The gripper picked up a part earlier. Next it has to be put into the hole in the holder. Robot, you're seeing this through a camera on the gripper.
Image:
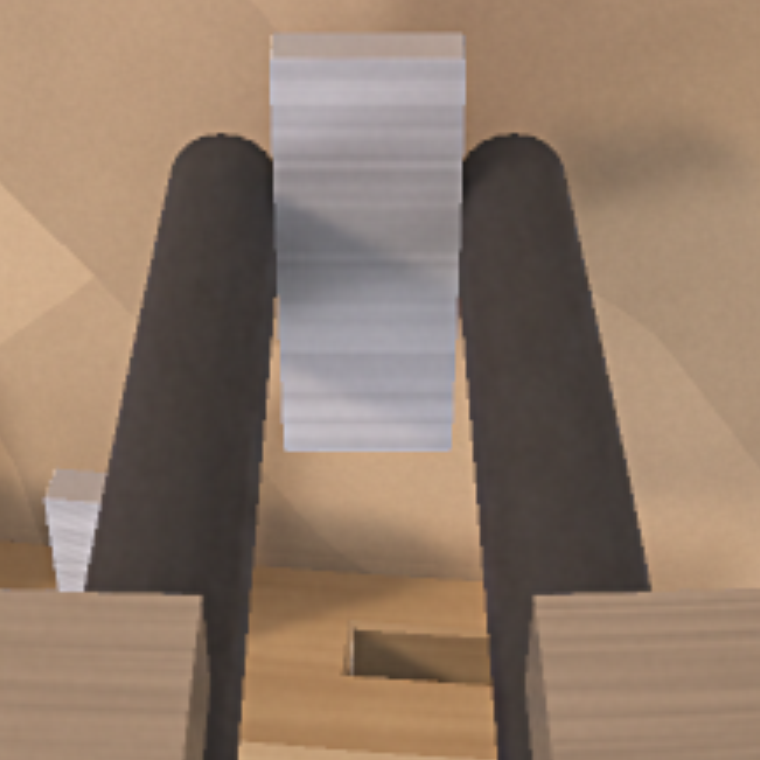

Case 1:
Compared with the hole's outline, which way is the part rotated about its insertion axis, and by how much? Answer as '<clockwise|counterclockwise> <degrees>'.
counterclockwise 5

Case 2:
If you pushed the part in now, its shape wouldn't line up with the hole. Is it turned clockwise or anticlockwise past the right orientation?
It's turned anticlockwise past it.

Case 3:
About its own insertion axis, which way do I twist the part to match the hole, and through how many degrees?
Clockwise, through 5 degrees.

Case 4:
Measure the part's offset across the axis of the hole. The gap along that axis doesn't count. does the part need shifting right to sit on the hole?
yes

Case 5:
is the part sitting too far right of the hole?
no

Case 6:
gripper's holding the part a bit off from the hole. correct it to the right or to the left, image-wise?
to the right

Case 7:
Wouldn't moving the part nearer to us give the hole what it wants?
No

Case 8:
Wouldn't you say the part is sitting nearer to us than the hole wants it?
Yes
